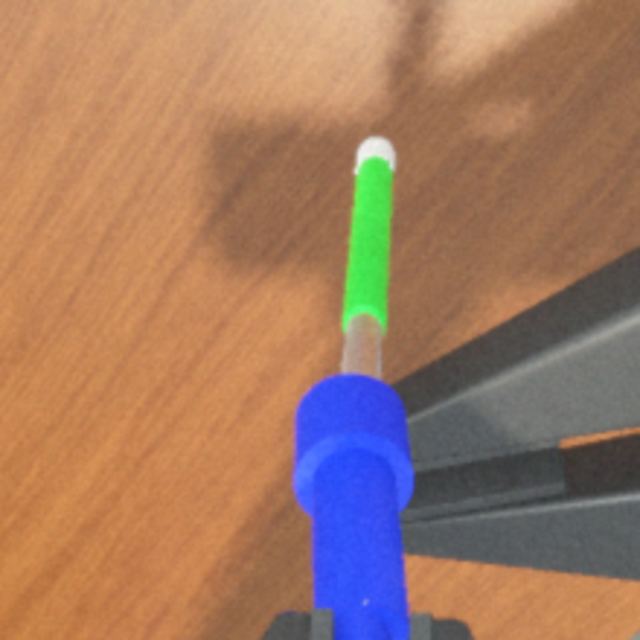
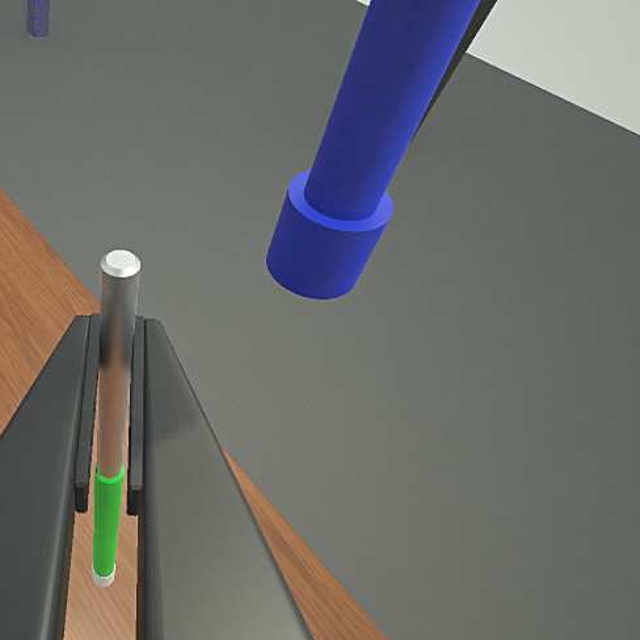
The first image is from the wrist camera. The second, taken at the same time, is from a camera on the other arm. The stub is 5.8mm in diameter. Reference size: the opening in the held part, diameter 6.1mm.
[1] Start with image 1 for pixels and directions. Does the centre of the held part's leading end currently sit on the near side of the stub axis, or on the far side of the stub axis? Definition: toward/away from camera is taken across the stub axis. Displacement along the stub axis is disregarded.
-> Near side
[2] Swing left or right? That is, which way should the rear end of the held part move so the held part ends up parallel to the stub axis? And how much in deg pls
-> Left, 4°
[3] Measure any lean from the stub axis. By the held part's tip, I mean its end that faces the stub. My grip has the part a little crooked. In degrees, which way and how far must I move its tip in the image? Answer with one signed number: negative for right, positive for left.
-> -4°
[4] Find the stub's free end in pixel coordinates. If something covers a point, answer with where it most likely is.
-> (346, 575)
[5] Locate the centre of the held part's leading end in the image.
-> (350, 421)
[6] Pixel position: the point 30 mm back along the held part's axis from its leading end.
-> (361, 616)
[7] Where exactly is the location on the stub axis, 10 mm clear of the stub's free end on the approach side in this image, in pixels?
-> (342, 631)
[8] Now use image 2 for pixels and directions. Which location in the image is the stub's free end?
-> (120, 259)
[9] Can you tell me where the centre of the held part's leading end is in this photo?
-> (310, 267)
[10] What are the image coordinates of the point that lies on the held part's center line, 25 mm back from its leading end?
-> (394, 68)
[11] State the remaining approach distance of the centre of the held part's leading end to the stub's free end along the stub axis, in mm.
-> 6 mm
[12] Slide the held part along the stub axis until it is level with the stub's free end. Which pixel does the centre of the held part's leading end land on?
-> (297, 300)
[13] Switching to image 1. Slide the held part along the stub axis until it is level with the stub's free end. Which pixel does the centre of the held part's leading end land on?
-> (353, 391)
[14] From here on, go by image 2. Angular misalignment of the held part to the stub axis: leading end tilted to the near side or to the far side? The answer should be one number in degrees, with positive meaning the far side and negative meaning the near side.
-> 4
